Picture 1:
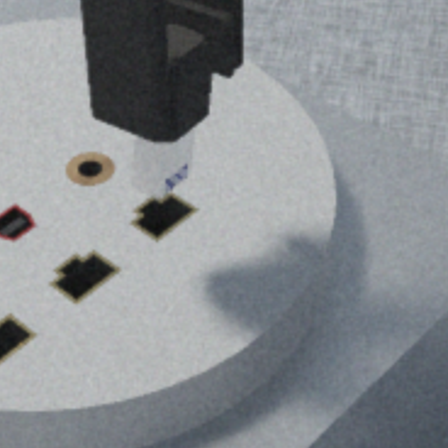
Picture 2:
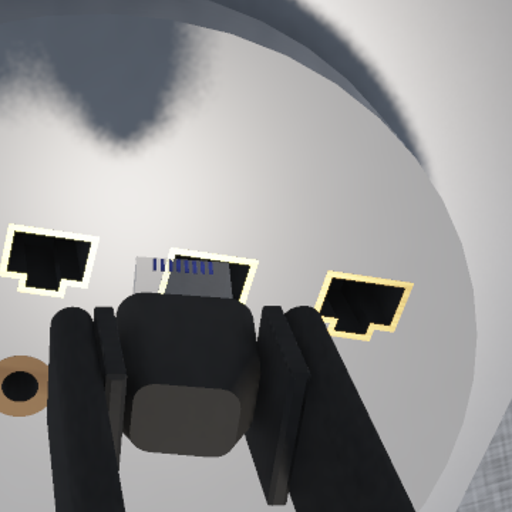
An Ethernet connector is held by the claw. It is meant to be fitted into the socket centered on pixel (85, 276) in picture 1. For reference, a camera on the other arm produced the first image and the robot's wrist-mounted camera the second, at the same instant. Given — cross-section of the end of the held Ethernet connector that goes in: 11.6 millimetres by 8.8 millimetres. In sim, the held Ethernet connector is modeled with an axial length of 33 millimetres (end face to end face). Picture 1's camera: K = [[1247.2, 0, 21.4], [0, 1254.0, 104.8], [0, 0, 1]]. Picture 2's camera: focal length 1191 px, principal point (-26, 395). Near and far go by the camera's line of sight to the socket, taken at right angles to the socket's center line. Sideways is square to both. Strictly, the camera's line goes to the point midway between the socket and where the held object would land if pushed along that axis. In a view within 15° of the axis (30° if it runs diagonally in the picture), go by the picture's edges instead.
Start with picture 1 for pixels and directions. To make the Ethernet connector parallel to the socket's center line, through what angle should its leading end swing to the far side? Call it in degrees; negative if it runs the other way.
6

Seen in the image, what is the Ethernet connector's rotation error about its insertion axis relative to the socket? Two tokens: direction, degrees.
anticlockwise 9

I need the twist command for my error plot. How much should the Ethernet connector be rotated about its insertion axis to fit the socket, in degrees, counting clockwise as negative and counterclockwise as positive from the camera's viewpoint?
-9°

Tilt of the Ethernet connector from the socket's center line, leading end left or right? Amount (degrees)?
6° left

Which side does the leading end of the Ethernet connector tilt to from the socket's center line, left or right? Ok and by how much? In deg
6° left

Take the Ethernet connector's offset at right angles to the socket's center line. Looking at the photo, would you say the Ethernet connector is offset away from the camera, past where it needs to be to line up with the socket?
No
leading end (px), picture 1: (161, 181)
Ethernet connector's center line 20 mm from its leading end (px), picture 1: (168, 97)
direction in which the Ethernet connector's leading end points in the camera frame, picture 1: [0.00, 0.83, 0.55]
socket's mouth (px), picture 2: (207, 279)
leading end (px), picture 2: (179, 281)
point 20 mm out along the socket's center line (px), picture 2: (231, 346)
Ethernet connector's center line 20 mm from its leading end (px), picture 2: (182, 360)
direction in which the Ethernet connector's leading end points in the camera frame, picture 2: [0.13, -0.53, 0.84]
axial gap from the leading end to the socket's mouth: 27.4 mm
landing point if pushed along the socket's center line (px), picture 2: (151, 194)
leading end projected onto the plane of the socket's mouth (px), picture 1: (165, 275)

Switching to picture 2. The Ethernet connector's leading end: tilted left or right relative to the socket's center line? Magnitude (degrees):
7° right

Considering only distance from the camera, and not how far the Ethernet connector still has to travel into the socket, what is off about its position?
It is too close to the camera

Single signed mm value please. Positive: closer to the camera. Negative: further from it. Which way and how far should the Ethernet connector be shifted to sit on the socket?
-16.9
